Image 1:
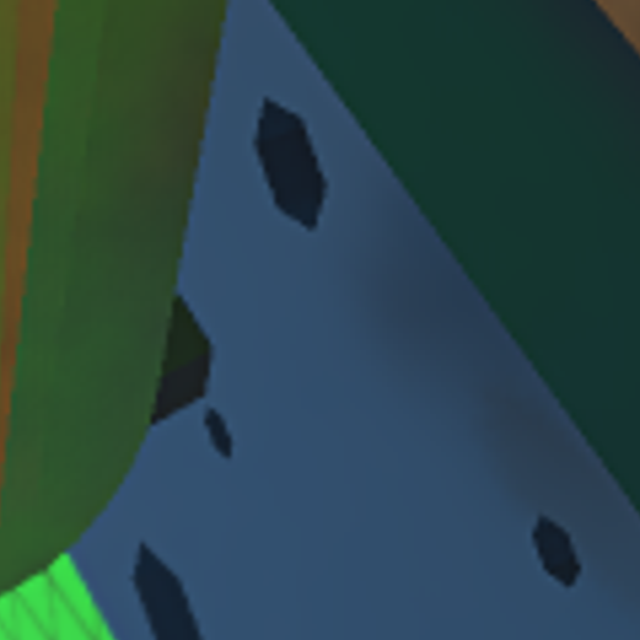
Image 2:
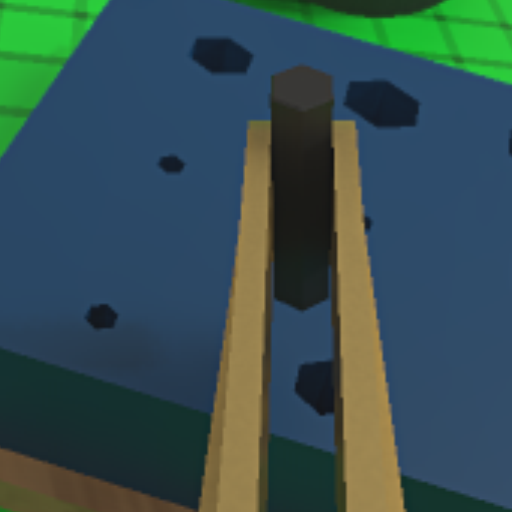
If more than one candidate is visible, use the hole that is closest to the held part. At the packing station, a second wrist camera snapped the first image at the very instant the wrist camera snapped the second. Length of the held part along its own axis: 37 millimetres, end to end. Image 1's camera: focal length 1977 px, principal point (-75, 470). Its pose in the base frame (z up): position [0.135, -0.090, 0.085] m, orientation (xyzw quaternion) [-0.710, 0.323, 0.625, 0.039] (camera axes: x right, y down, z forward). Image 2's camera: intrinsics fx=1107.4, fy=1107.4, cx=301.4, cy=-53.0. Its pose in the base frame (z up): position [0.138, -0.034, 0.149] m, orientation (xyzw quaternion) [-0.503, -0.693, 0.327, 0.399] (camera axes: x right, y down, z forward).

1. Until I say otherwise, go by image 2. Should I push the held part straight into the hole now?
No. Tilt the held part's back end 11° right and 8° farther from the camera, pivoting on its tip. Twist it 11° clockwise, as seen from its back end. Shift the held part 8 mm right and 4 mm closer to the camera. Then guide it straight in.
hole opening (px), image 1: (289, 164)
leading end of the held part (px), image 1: (175, 339)
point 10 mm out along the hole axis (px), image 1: (160, 211)
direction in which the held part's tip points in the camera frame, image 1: [0.80, -0.43, 0.41]
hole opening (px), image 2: (326, 386)
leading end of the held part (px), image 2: (301, 287)
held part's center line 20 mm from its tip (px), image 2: (301, 183)
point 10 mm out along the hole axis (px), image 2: (343, 337)
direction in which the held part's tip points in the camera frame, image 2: [0.00, 0.83, 0.56]
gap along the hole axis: 12 mm
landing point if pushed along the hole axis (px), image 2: (282, 347)
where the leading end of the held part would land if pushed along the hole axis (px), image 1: (329, 281)

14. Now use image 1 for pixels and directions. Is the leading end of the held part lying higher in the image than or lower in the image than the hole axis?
lower

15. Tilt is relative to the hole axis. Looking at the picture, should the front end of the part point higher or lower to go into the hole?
lower

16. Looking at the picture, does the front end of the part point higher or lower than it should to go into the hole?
higher

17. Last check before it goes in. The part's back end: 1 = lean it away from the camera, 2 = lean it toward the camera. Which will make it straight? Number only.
1

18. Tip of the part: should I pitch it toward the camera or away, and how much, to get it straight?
Toward, 12°
